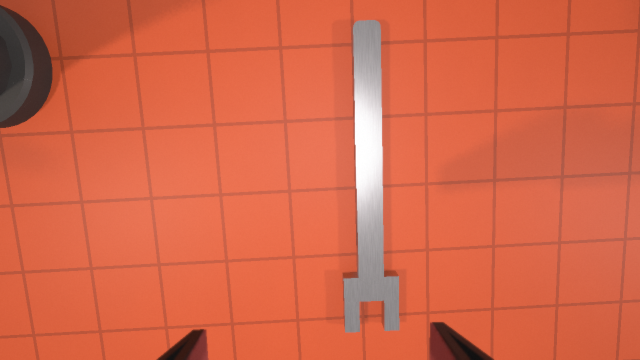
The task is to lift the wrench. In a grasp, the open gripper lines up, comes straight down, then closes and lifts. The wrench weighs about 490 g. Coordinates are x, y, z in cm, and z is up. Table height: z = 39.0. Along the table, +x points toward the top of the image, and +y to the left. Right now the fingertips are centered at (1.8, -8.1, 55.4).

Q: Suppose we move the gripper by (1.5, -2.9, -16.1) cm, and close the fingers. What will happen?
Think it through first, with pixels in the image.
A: Open fingertips: (310, 202) and (396, 200)
Their height above the table: 0.3 cm
Way in: clear.
The fingers overlap it by 0.9 cm from their tips.
Width at the pads: 1.9 cm
Once gripped, the pads press on it head-on.
Weight: about 490 g
Center of mass: (368, 198), 0.3 cm horizontally from the middle of where it's gripped
The pads can hold that.
Answer: It's held firmly, and lifts cleanly.

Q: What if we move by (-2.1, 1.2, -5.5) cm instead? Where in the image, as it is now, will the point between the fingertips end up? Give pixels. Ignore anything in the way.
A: (291, 318)
